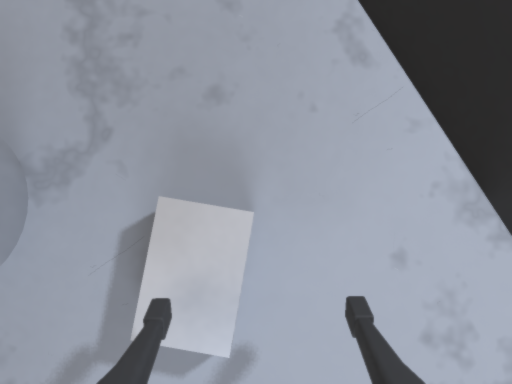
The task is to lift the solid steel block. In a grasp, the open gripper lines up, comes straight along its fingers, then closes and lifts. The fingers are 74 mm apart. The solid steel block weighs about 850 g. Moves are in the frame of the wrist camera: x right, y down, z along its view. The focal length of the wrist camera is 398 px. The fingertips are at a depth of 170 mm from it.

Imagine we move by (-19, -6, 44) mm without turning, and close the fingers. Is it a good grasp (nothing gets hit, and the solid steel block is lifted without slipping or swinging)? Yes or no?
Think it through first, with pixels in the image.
Open fingertips: (154, 272) and (291, 271)
Their height above the table: 13 mm
Way in: a finger hits the solid steel block at (137, 305).
Answer: No
